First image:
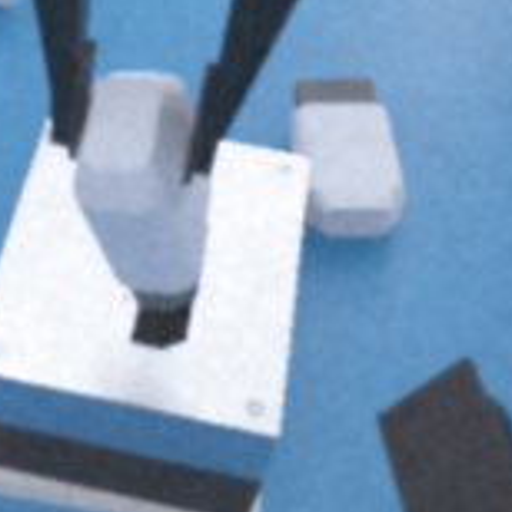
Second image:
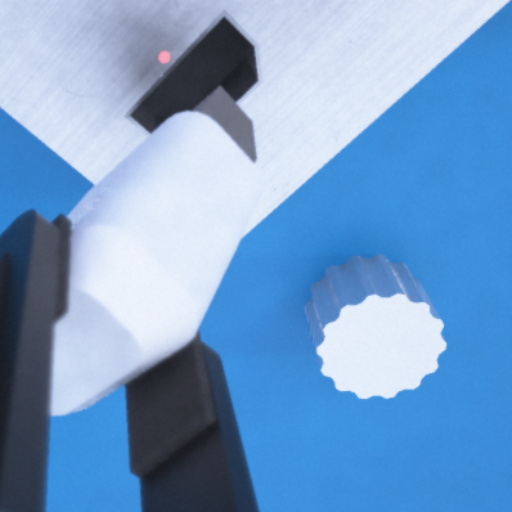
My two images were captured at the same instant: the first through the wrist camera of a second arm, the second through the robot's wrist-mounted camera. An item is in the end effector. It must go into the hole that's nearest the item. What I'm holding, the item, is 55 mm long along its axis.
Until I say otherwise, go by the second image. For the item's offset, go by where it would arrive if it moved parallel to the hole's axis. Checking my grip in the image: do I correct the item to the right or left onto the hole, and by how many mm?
Right, 4.2 mm
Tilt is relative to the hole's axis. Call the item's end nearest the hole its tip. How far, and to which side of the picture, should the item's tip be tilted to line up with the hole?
21° to the left
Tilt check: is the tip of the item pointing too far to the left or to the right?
right
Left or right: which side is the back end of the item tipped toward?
Left
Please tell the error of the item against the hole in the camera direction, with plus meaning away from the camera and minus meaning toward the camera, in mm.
+2.3 mm
